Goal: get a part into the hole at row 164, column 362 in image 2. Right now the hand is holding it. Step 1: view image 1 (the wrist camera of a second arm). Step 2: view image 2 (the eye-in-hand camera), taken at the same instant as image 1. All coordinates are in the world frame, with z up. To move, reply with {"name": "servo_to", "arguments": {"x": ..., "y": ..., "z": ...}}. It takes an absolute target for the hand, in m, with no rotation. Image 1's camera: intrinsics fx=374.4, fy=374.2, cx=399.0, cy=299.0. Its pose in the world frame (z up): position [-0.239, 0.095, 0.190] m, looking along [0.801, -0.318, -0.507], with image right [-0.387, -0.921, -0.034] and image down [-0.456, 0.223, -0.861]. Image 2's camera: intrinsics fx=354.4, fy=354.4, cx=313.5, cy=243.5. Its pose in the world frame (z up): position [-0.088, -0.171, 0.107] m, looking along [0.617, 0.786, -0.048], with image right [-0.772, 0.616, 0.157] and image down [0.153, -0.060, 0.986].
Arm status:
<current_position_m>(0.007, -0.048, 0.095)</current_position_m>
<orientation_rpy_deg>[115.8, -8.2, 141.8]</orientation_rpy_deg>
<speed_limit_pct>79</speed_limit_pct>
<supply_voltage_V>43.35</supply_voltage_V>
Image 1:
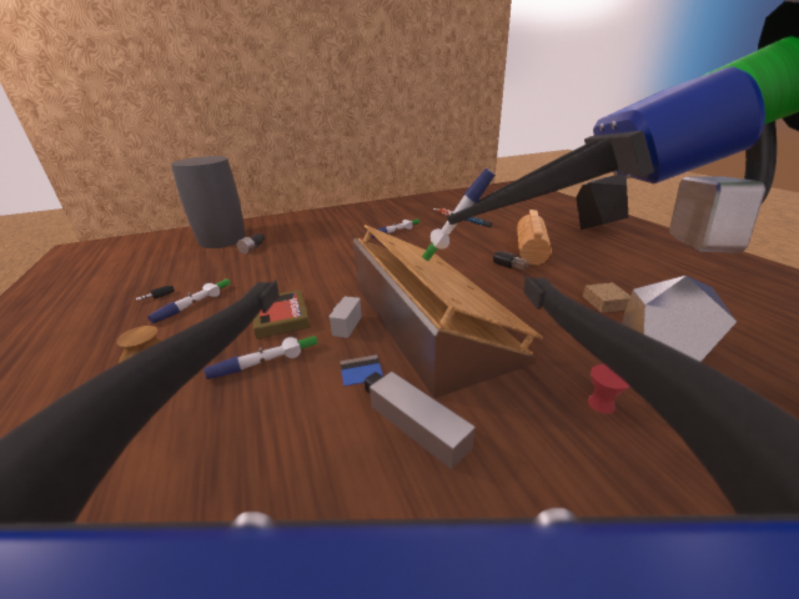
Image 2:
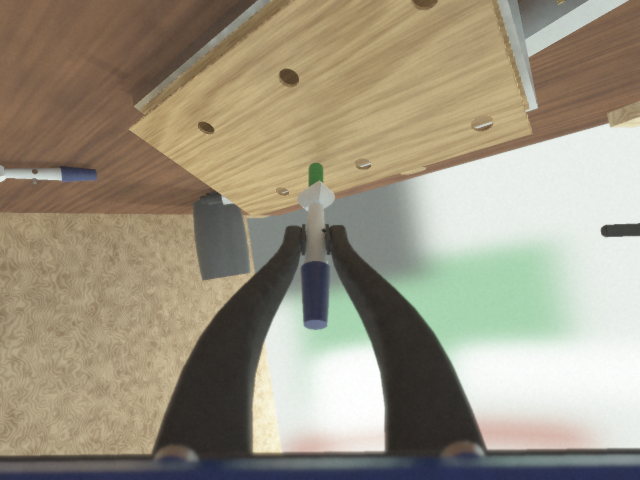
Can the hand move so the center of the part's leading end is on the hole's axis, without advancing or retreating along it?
{"name": "servo_to", "arguments": {"x": -0.012, "y": -0.037, "z": 0.102}}
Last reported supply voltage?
43.35 V
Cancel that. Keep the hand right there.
{"name": "servo_to", "arguments": {"x": 0.007, "y": -0.048, "z": 0.095}}
